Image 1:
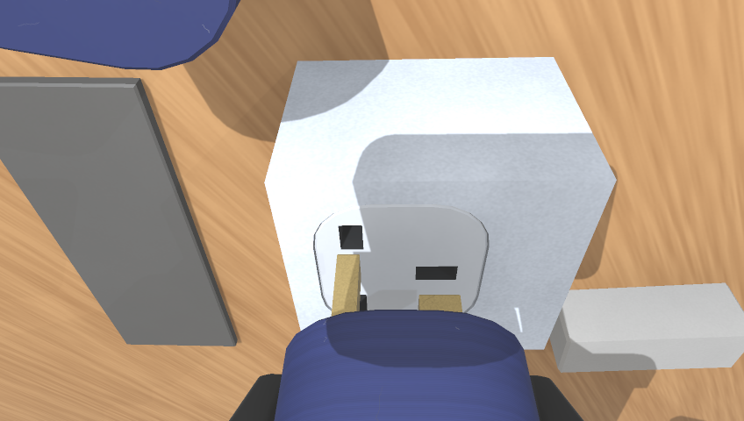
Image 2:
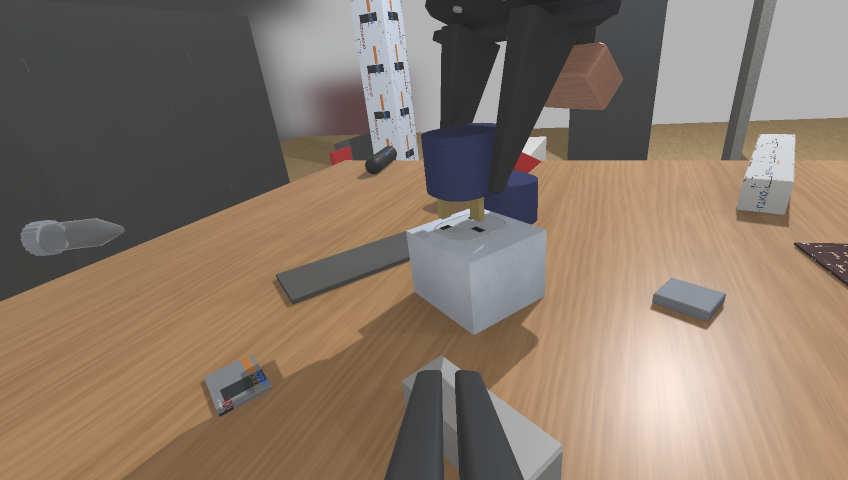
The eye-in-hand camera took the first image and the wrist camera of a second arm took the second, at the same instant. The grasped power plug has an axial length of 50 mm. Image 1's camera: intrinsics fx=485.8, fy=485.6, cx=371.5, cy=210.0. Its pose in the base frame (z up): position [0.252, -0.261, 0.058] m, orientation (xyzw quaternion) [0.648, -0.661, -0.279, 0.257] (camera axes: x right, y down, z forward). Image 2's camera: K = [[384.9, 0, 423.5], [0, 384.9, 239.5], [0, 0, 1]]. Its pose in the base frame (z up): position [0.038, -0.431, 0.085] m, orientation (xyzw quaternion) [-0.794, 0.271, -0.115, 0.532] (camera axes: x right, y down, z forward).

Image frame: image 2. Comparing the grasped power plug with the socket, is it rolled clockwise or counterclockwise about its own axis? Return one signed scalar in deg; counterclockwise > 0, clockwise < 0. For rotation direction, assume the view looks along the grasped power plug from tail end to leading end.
0
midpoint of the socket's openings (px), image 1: (400, 273)
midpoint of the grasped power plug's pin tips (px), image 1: (400, 298)
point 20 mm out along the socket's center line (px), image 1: (402, 362)
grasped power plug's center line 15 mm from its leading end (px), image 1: (402, 369)
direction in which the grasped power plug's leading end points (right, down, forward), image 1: [0.02, -0.70, 0.71]
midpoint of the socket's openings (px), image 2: (469, 226)
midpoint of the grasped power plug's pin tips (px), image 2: (469, 216)
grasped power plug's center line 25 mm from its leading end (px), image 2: (466, 175)
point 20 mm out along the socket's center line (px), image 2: (467, 194)
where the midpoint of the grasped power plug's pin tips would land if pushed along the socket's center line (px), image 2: (469, 226)
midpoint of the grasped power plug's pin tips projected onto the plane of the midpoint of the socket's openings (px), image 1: (400, 273)
